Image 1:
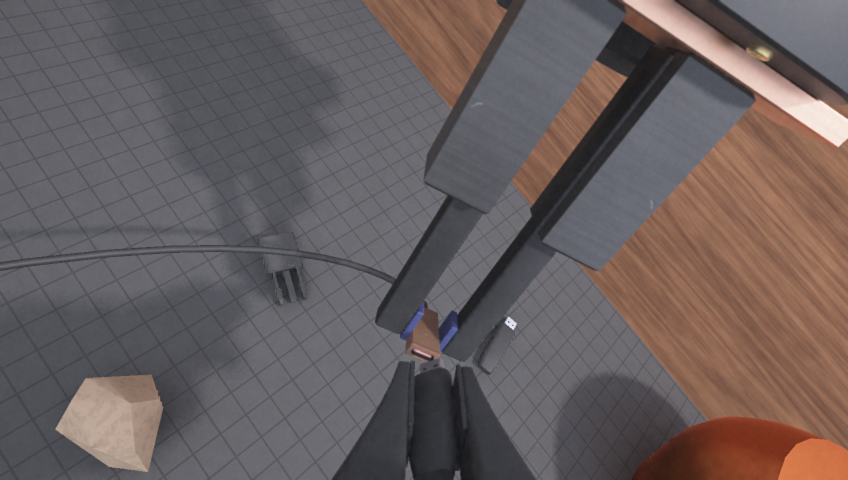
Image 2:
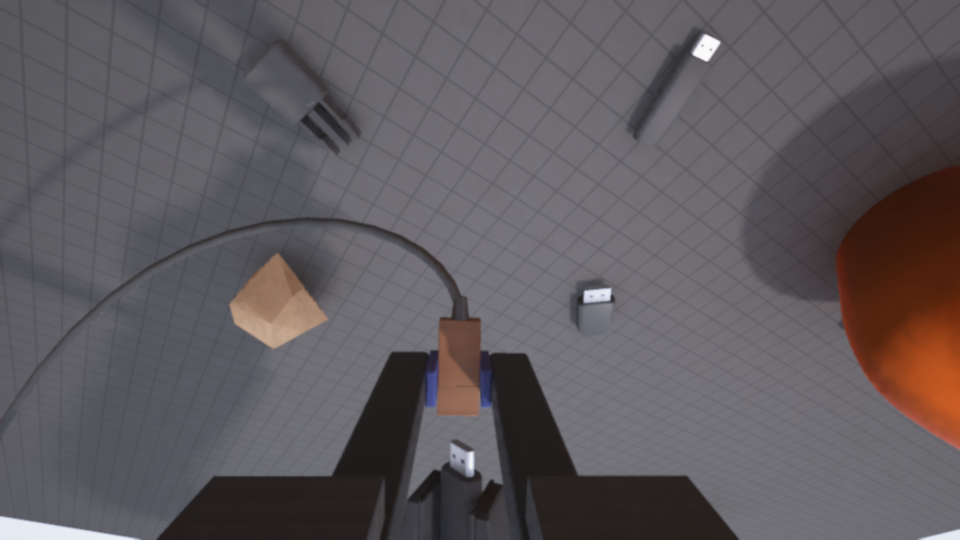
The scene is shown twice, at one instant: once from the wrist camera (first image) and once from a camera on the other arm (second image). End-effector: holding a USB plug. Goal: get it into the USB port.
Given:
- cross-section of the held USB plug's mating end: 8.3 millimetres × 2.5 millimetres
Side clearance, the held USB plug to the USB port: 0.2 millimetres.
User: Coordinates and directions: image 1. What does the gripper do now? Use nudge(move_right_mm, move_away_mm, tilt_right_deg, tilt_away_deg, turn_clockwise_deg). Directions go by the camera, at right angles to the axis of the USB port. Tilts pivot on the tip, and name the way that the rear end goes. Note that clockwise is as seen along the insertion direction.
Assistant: nudge(-2.9, 2.6, 0, 0, 50)
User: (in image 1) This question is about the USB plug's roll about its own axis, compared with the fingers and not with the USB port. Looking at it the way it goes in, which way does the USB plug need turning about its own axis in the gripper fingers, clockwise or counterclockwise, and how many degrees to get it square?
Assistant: 28.1° clockwise
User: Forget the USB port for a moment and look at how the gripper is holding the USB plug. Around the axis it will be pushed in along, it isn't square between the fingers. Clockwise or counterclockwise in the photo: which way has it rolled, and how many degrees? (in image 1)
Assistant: counterclockwise, 28.1 degrees
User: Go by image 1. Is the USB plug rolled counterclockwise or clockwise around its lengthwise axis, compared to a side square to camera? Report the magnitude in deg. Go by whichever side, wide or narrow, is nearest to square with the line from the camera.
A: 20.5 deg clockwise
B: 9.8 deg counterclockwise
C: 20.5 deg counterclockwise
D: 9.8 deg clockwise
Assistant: C
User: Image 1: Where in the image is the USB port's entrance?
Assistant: x=422, y=354
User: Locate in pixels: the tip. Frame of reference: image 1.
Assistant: x=431, y=363
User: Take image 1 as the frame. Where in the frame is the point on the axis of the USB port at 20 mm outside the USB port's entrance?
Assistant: x=422, y=398
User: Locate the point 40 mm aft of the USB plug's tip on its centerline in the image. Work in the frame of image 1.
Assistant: x=433, y=475
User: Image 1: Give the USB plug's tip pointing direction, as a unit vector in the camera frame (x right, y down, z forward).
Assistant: [0.00, -0.42, 0.91]
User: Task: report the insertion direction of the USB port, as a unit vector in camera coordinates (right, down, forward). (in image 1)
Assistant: [0.00, -0.42, 0.91]
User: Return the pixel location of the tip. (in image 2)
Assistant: x=462, y=444
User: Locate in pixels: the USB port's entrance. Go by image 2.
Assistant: x=458, y=412
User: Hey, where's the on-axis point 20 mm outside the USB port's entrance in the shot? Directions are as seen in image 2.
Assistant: x=456, y=483
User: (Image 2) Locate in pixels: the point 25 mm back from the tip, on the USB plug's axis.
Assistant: x=460, y=535
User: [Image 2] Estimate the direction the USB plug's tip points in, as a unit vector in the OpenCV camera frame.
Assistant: [0.02, -1.00, -0.05]
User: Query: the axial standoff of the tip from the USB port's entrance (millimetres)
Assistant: 7.3 mm
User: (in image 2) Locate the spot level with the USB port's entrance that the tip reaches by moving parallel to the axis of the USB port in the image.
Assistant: x=462, y=417
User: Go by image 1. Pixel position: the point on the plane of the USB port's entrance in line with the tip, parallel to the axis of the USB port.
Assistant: x=431, y=348
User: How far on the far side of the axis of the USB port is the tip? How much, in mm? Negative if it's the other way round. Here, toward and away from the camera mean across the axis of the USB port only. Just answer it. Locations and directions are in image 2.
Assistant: -3.7
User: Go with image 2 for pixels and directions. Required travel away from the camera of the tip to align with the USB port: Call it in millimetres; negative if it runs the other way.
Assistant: 3.7
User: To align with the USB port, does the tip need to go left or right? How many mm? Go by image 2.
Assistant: Left, 1.3 mm
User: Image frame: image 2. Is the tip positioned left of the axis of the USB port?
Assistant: No
